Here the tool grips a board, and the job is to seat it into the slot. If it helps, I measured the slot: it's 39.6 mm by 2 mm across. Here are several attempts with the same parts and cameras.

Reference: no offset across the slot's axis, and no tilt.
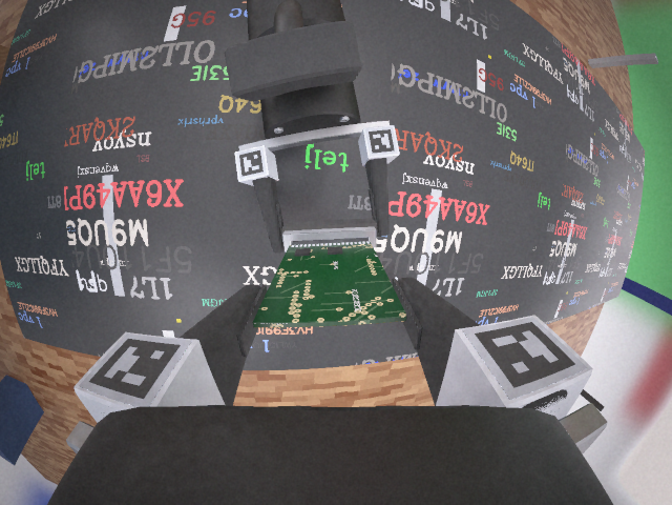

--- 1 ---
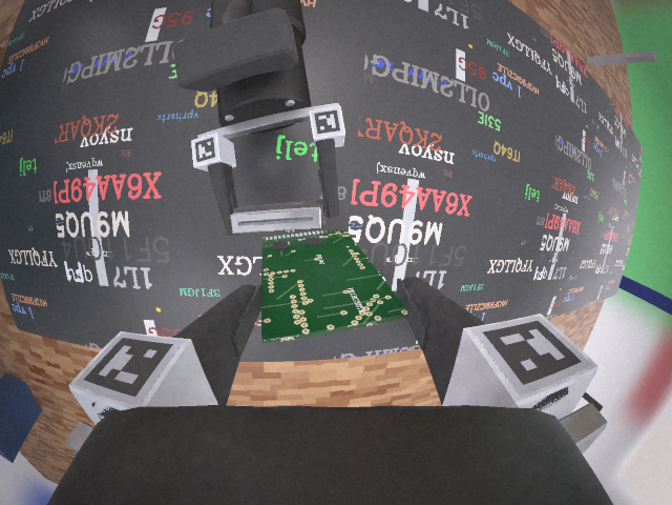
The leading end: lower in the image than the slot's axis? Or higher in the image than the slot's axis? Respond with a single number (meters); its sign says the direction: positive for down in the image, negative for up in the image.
0.0043

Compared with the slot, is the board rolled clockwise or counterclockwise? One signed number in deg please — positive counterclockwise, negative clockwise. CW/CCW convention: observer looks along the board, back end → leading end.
0

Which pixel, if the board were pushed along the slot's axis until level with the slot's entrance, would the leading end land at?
(305, 229)

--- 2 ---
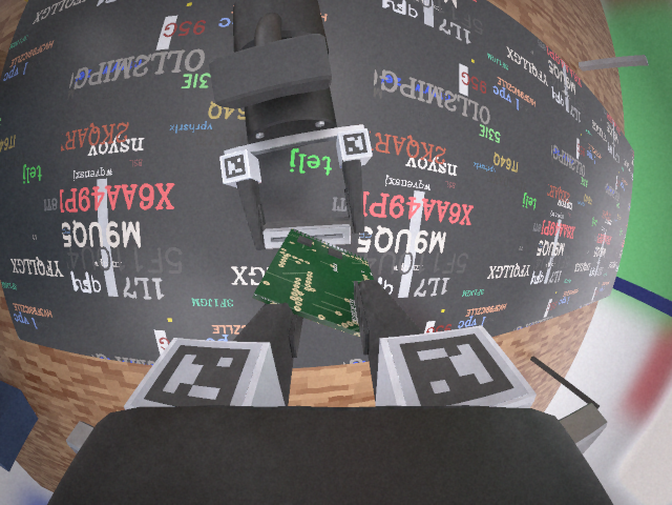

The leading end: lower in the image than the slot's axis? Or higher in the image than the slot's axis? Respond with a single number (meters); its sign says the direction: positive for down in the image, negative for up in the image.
-0.0003

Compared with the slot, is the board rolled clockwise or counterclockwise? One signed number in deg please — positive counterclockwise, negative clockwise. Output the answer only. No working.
-26

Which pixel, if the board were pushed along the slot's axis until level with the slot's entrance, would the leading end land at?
(328, 237)

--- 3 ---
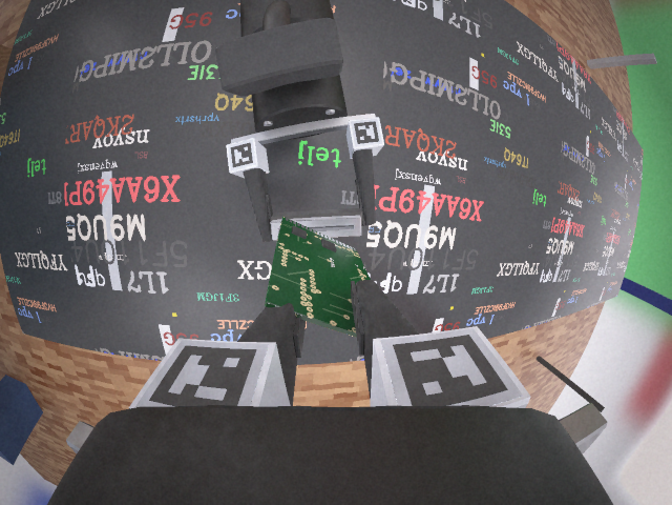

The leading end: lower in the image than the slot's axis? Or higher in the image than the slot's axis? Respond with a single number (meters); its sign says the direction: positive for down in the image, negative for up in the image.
0.0000

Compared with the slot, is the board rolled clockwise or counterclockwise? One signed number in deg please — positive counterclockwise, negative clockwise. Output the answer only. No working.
-30

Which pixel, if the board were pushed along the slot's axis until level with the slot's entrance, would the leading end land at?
(320, 229)

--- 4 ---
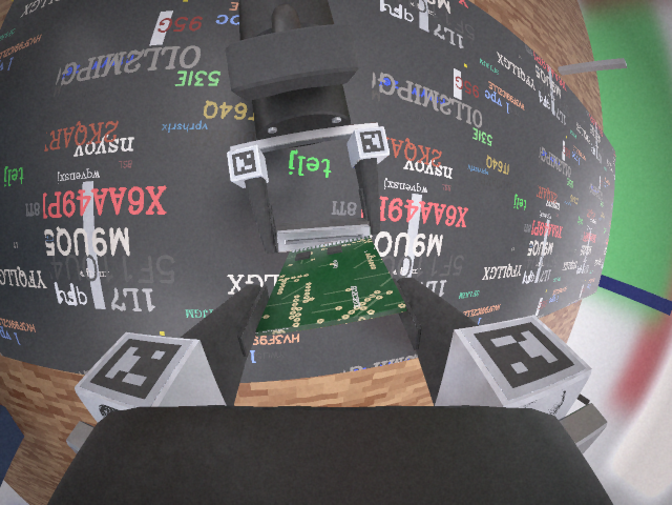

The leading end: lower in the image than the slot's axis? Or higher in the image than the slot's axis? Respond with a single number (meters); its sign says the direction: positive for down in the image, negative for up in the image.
0.0012

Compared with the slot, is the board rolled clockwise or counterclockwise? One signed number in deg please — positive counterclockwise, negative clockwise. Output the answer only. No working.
8

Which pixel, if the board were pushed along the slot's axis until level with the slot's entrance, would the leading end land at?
(328, 241)

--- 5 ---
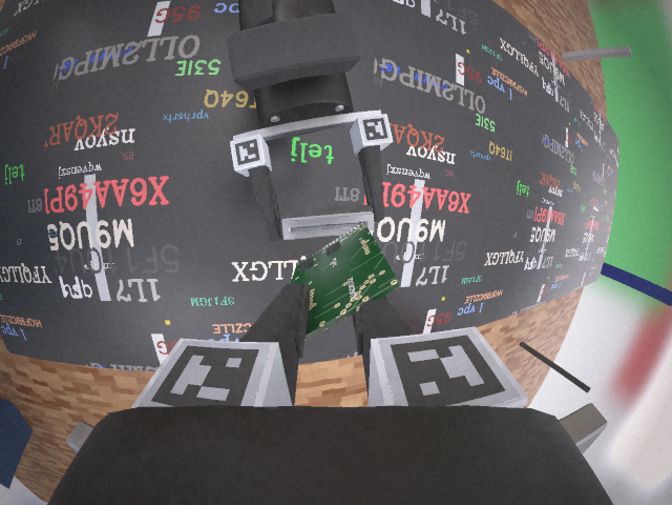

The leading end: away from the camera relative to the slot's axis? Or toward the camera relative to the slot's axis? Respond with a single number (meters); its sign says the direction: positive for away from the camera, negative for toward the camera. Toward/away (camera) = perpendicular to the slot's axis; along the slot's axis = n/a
0.0062

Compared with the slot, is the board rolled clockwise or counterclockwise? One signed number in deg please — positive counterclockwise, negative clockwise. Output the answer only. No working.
30

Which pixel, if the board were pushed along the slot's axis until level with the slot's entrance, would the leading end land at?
(328, 239)

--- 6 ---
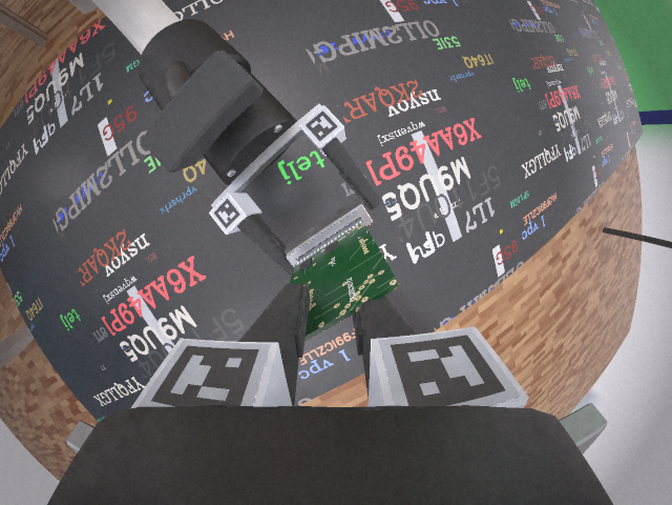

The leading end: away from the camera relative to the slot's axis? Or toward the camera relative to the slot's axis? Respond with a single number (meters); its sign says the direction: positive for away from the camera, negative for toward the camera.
0.0002

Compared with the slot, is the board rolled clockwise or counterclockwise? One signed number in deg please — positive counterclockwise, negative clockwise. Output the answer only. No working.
0

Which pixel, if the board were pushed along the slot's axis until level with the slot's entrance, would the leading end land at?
(328, 240)

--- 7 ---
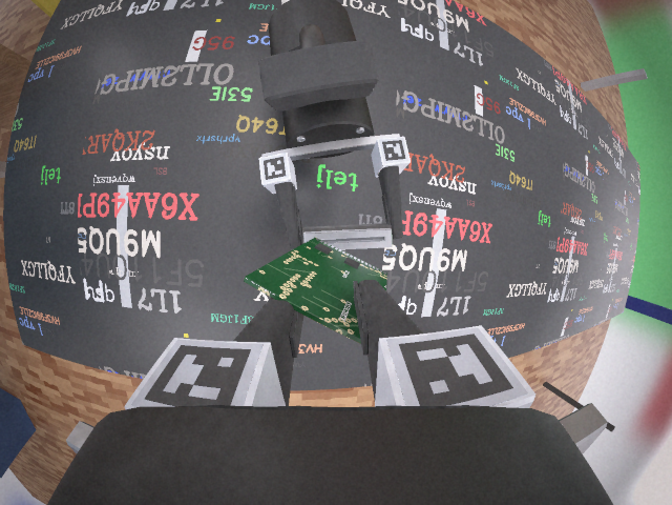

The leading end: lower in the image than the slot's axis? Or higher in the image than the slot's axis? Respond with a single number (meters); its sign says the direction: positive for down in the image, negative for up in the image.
0.0058

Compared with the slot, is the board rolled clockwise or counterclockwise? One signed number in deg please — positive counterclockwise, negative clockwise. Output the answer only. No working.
-27

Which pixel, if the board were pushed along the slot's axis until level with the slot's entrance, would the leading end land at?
(348, 251)
